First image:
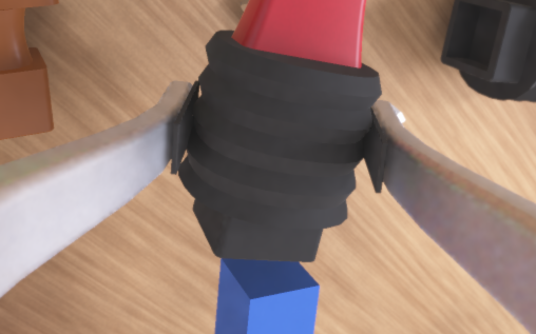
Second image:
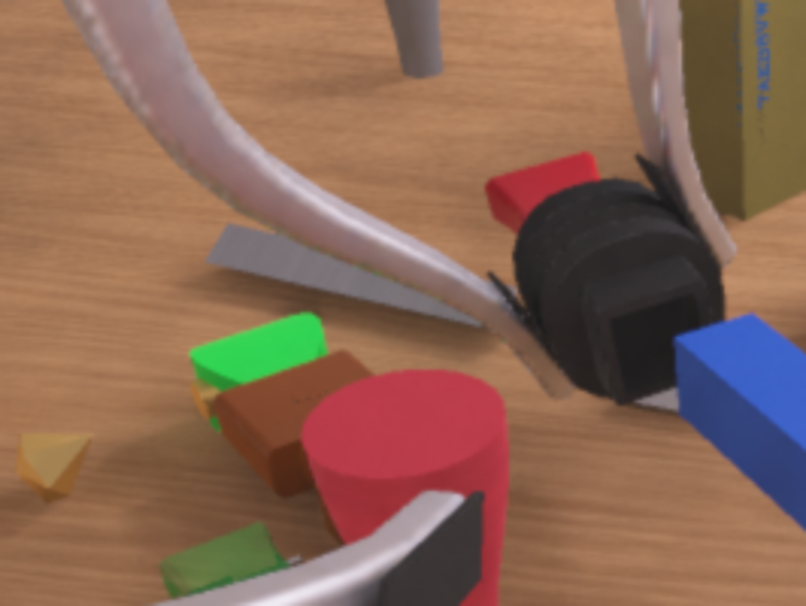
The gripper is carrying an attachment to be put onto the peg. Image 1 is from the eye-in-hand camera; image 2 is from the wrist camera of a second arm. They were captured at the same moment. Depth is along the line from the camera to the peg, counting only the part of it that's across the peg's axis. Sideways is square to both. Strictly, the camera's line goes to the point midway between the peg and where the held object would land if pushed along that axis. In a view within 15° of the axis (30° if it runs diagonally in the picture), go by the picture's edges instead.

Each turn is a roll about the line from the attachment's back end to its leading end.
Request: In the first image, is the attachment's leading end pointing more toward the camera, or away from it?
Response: Away
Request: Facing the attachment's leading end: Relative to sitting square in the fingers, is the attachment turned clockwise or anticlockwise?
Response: Clockwise
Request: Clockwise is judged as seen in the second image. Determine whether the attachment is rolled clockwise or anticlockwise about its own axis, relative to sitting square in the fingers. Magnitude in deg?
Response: 20° clockwise
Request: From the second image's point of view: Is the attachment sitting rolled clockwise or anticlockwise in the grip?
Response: Clockwise
